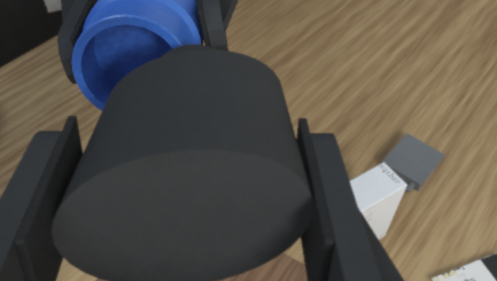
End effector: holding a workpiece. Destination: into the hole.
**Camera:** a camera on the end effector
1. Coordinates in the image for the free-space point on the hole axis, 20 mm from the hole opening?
(115, 109)
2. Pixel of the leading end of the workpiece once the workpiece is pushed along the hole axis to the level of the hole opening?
(196, 80)
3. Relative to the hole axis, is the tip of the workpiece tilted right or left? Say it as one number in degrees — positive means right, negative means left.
-1
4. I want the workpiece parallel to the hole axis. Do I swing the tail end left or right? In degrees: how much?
1° left
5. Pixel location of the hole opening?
(131, 71)
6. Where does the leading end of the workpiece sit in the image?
(196, 82)
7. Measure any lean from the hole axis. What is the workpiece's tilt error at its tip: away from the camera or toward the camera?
The tip is off by 6° away from the camera.
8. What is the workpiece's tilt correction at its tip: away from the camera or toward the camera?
The tip needs 6° toward the camera.
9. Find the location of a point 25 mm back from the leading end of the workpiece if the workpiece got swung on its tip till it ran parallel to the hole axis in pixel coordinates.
(186, 133)
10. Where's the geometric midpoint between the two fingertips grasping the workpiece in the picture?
(189, 150)
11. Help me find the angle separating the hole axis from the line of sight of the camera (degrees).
29
